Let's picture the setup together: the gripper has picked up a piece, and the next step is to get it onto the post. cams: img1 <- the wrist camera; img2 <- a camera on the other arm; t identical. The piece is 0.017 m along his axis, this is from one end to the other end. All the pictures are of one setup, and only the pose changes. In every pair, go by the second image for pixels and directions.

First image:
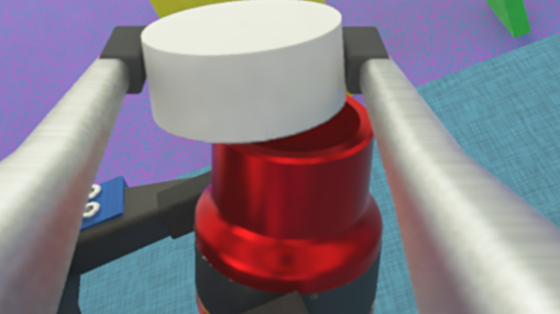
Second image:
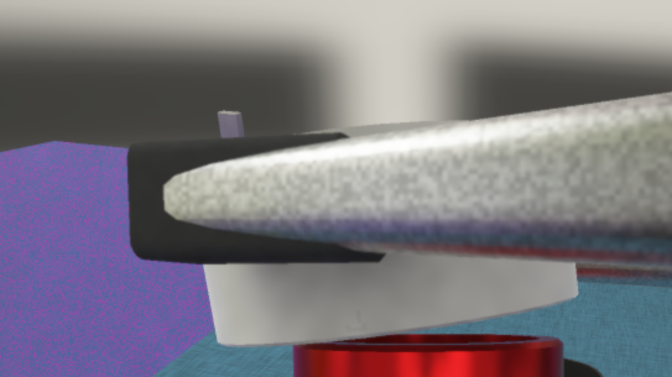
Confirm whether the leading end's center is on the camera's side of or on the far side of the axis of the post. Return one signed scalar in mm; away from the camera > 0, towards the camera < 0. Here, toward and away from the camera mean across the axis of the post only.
-8.6

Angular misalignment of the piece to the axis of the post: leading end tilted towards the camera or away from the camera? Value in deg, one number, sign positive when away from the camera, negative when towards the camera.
4
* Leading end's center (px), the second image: (406, 314)
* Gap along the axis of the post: 3.1 mm

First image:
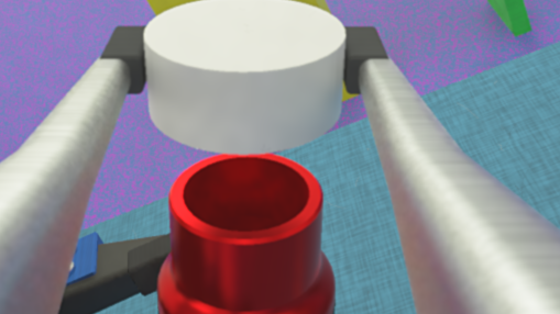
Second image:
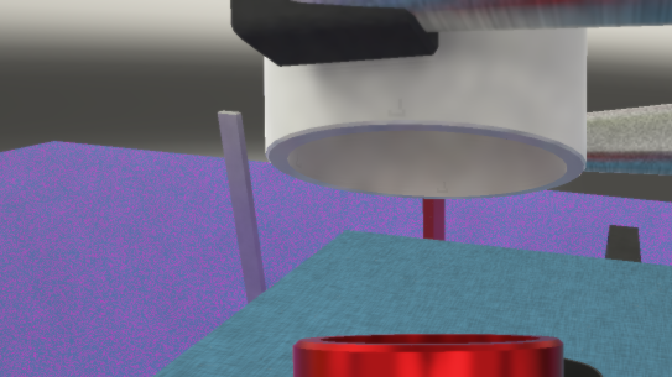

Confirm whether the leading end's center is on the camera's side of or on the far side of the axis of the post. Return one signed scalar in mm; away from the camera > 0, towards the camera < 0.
0.0

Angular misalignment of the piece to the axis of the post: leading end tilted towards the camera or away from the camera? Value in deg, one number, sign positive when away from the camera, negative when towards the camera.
0
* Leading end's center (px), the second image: (431, 170)
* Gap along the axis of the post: 21.5 mm

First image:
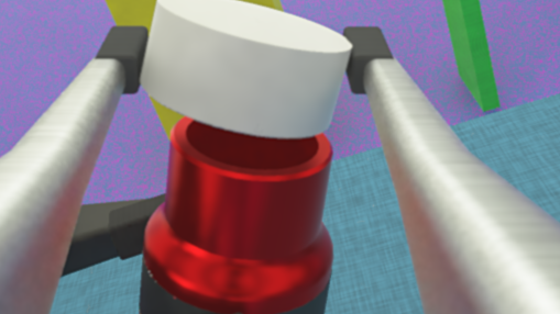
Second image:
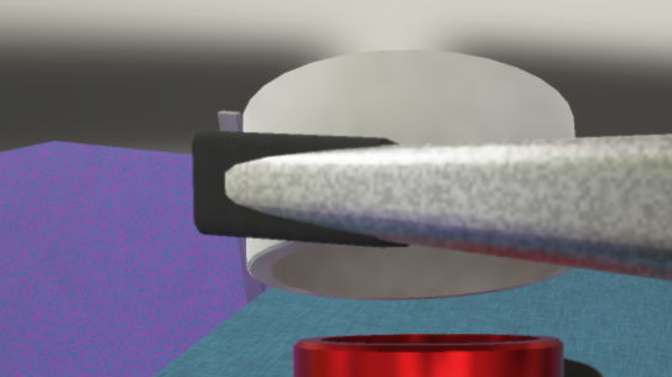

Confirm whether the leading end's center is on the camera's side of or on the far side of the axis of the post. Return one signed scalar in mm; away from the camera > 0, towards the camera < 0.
-4.2

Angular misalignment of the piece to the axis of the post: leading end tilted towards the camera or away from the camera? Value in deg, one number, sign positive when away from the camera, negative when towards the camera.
-9
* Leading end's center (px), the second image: (423, 272)
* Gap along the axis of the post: 8.2 mm

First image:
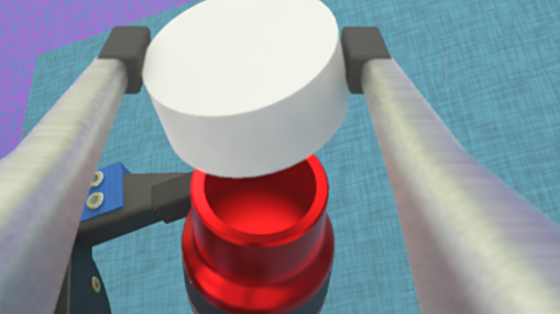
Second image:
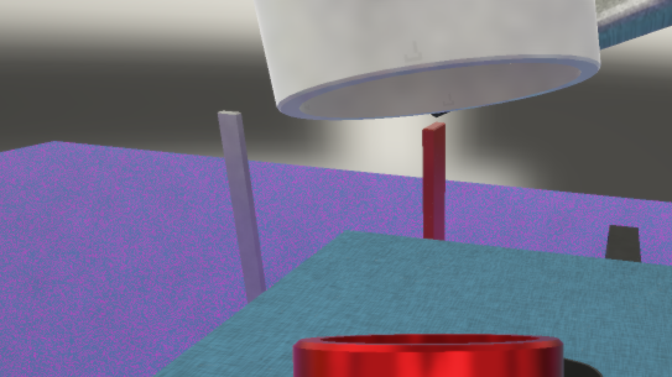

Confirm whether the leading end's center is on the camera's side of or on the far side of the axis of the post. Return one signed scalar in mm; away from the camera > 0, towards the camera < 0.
-1.7

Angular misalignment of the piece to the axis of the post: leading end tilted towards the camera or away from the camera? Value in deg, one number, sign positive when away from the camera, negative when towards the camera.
12
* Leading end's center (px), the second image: (442, 94)
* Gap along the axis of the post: 30.7 mm
